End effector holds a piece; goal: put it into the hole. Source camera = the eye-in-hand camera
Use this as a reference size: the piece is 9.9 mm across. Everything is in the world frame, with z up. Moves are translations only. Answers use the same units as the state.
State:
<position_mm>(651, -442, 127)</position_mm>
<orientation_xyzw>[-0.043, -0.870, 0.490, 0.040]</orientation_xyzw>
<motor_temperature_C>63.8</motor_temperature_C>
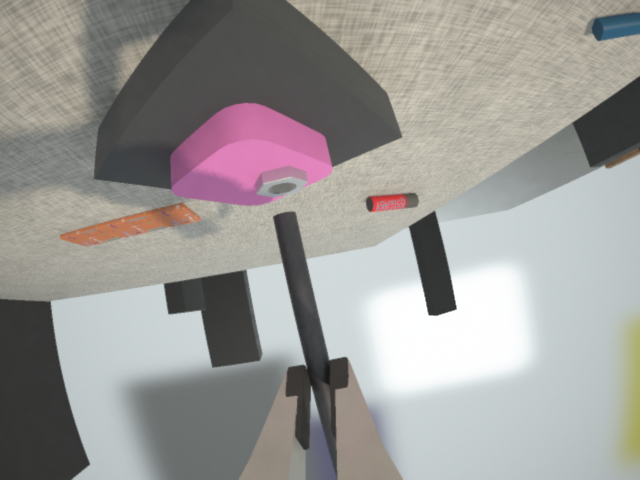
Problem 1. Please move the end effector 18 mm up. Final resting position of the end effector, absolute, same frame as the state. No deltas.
(651, -442, 145)
